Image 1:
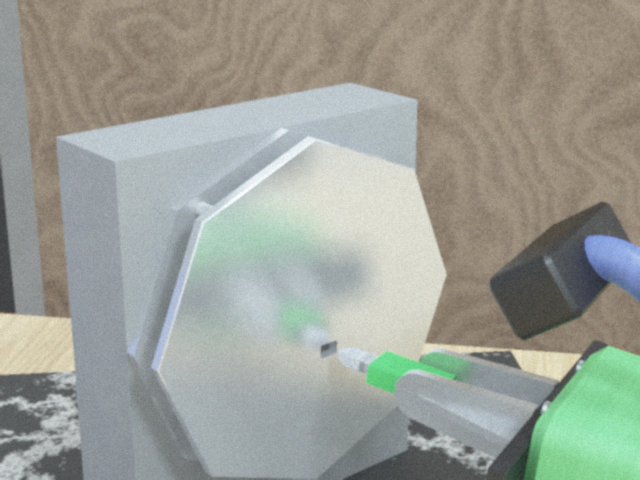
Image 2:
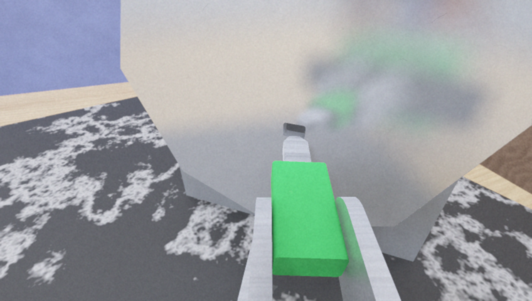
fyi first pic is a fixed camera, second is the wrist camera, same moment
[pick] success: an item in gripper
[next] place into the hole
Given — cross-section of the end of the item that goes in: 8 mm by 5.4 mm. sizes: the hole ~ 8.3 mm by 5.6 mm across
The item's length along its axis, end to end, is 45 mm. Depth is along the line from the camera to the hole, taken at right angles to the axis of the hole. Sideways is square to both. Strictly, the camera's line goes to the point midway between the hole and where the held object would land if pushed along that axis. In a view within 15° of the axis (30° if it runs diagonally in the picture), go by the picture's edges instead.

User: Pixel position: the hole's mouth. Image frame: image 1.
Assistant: [329, 349]

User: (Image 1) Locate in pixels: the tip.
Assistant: [340, 353]

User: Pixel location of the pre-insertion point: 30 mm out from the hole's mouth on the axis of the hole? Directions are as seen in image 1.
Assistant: [381, 376]

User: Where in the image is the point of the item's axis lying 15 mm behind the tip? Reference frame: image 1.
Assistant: [374, 366]

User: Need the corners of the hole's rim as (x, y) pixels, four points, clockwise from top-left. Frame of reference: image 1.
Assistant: [320, 345], [337, 339], [337, 353], [320, 359]

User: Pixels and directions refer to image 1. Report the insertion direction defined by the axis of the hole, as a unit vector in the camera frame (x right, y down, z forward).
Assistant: [-0.64, -0.26, 0.72]

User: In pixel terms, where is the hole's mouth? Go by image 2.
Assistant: [294, 131]

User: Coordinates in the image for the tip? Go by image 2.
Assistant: [294, 139]

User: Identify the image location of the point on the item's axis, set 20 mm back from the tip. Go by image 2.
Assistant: [299, 182]

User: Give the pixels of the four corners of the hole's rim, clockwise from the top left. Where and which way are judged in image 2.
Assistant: [283, 122], [305, 126], [304, 139], [282, 135]

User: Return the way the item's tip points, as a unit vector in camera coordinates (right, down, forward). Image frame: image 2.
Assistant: [0.01, -0.66, 0.75]

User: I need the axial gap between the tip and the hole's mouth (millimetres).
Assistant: 5.0

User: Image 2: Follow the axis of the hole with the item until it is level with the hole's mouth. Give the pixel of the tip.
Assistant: [297, 132]

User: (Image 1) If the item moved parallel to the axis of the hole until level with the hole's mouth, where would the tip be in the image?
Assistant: [331, 348]

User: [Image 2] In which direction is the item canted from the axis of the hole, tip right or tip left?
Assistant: Left

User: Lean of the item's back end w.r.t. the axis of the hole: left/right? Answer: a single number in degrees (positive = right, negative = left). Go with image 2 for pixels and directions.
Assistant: 21

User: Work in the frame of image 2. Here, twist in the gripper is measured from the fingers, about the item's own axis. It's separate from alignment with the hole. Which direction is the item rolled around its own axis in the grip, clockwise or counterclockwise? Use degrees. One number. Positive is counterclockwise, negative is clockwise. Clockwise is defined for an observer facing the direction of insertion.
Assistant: -4

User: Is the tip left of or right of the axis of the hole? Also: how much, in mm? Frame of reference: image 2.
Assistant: 1.4 mm right
